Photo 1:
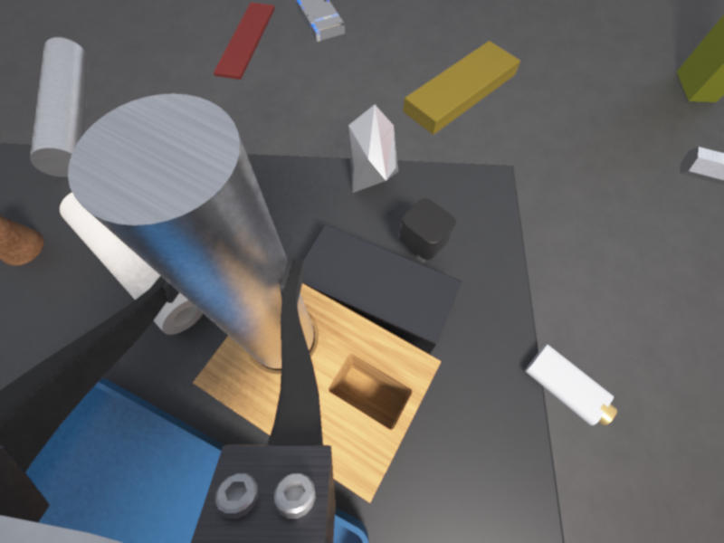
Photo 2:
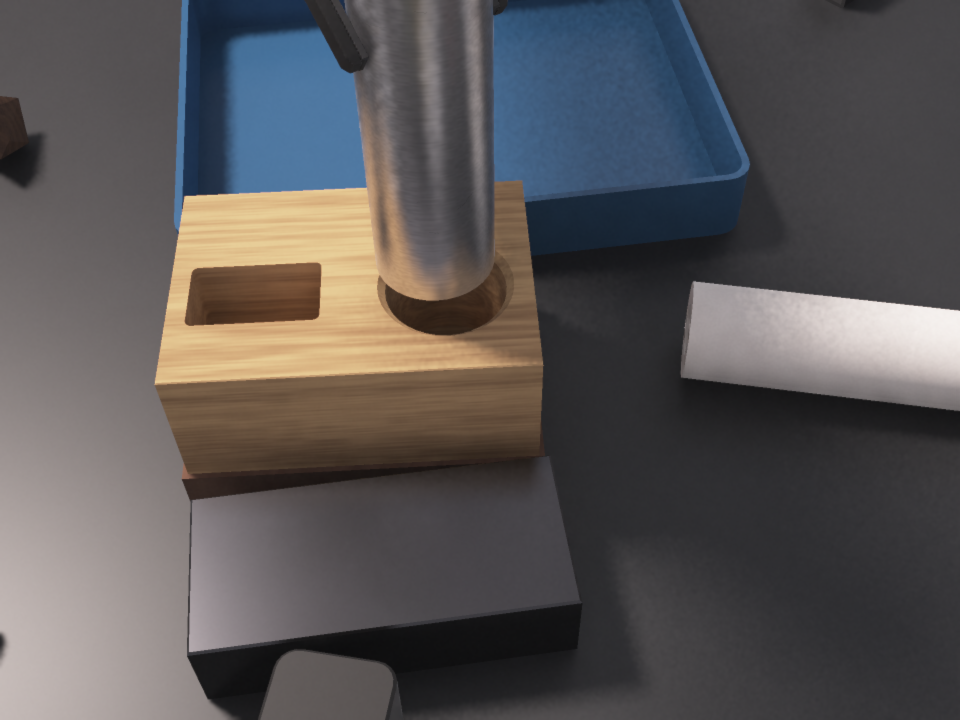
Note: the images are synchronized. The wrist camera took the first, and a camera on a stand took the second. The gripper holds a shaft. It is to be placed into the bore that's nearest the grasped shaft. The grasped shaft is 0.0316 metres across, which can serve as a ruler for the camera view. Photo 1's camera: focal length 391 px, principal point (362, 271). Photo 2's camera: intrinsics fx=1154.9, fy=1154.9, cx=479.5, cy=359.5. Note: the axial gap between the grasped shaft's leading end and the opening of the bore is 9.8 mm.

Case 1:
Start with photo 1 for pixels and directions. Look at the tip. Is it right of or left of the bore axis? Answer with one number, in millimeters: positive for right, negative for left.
1.6
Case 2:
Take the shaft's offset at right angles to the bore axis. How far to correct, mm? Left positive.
1.6 mm
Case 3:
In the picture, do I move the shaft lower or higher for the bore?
Move it higher in the picture.
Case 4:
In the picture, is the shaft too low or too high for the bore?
It's too low in the picture.
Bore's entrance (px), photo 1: (281, 336)
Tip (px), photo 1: (281, 335)
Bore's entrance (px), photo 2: (445, 284)
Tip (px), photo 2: (435, 256)
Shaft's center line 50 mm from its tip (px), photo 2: (425, 104)
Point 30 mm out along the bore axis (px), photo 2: (441, 202)
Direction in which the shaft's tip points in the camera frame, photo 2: [0.01, 0.64, 0.77]
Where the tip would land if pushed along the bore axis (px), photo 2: (436, 281)
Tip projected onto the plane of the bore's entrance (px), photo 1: (284, 340)
